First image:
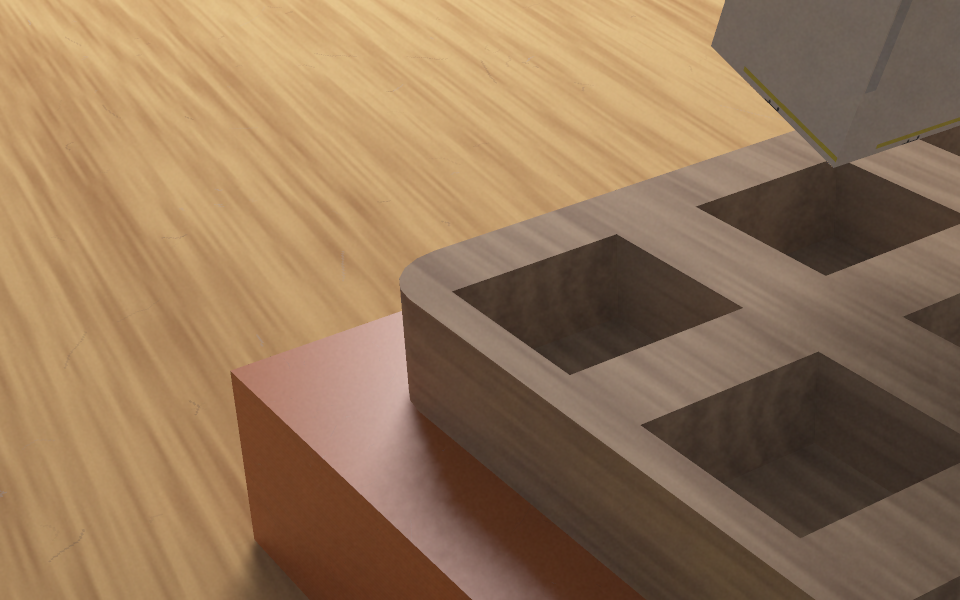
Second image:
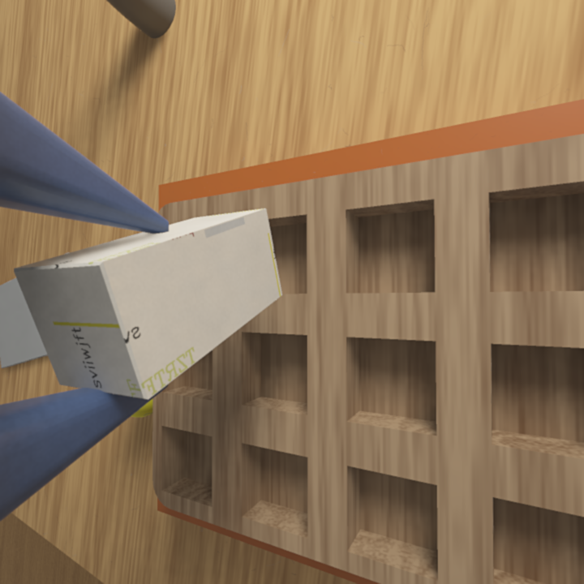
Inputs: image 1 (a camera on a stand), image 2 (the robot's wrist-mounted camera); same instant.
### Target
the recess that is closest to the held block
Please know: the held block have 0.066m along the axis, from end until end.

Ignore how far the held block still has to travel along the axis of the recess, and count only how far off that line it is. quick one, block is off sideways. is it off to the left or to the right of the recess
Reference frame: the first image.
to the right

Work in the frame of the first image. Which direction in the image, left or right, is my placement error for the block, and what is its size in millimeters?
Right, 1.0 mm

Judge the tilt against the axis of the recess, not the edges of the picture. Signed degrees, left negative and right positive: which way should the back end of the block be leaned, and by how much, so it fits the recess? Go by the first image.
-15.0°

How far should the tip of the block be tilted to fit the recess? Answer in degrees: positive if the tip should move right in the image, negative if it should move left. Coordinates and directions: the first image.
+15.0°

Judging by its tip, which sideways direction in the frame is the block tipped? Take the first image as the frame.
Left

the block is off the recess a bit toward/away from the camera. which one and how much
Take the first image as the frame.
toward, 1.8 mm

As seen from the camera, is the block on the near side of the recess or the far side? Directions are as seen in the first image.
near

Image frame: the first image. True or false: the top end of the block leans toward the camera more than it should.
True
